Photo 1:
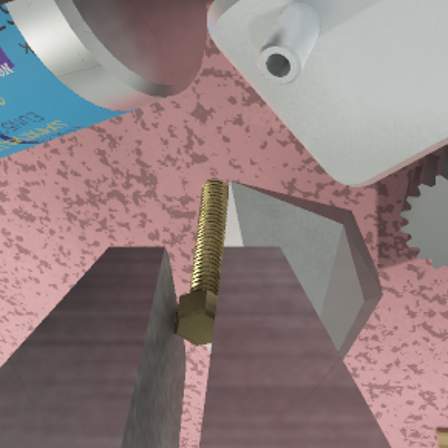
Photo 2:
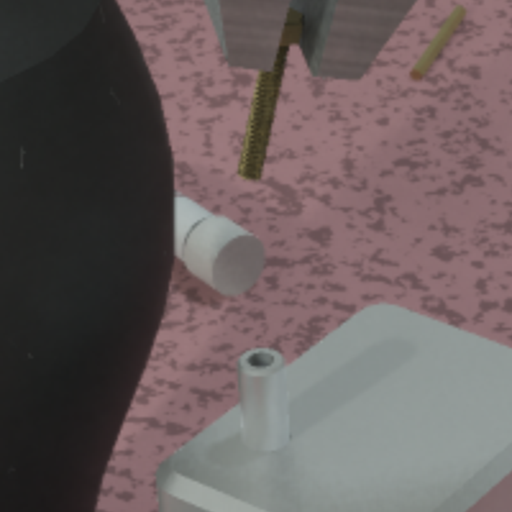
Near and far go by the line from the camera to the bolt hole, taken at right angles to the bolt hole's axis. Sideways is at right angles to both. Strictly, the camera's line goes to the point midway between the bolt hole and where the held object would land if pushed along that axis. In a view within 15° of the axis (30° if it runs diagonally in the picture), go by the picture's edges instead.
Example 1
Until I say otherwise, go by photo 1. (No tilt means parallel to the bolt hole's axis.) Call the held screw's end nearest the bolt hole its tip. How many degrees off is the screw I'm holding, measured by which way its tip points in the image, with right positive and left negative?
-13.3°
